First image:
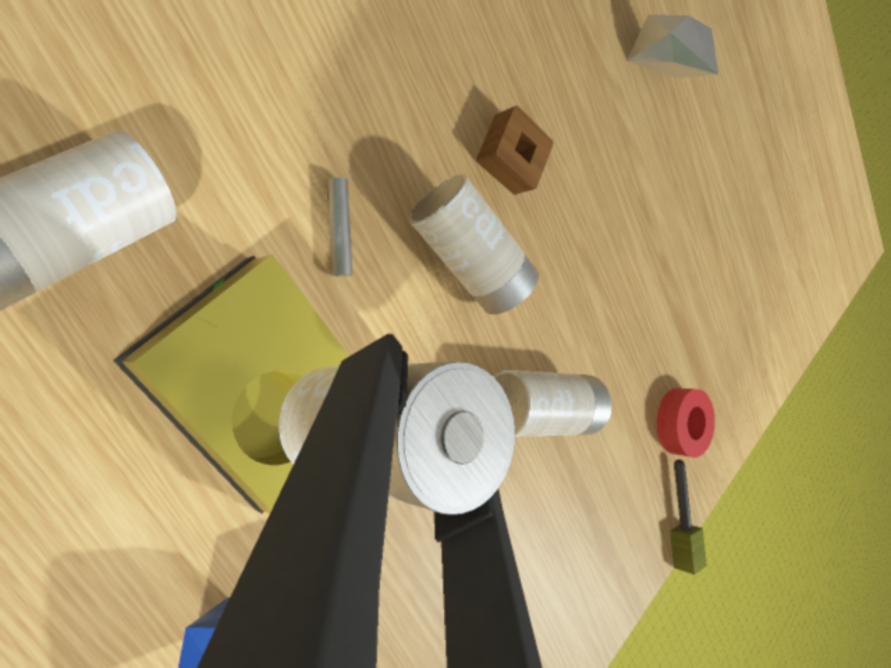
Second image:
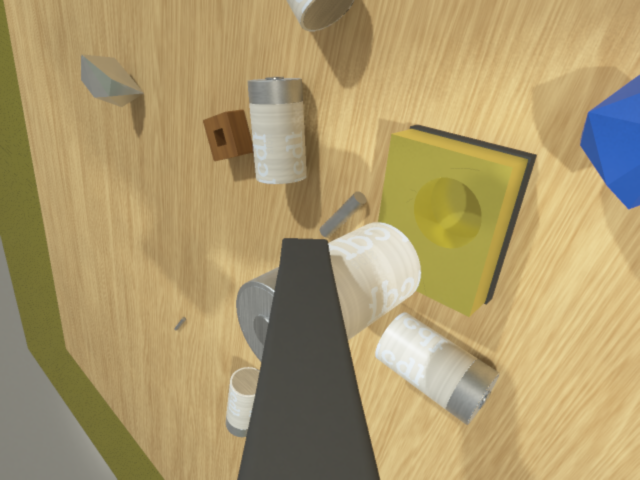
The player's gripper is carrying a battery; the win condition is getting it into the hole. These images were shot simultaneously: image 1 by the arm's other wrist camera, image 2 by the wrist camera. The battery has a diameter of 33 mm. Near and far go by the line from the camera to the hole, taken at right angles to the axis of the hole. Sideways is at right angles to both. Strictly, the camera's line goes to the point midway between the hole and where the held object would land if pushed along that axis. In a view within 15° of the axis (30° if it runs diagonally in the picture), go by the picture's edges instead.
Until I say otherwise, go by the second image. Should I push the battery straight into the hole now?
No. Swing the battery's rear end 3° closer to the camera, pivoting on its tip. Move the battery 0.47 cm up in the image and 0.38 cm closer to the camera. Then guide it straight in.
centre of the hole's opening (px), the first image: [279, 417]
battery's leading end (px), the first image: [331, 421]
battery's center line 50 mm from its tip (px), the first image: [431, 433]
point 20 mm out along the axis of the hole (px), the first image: [302, 423]
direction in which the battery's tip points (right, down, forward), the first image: [-0.61, 0.06, 0.79]
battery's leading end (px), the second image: [385, 261]
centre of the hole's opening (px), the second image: [446, 213]
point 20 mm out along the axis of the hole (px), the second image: [424, 225]
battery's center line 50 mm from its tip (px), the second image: [293, 315]
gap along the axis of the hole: 5.06 cm
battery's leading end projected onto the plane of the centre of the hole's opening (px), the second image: [445, 225]
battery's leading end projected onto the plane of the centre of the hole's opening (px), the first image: [267, 407]
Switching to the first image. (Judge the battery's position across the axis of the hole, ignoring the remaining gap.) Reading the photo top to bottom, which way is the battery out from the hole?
Toward the top
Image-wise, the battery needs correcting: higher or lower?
Lower
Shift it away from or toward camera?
Away
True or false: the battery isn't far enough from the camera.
True
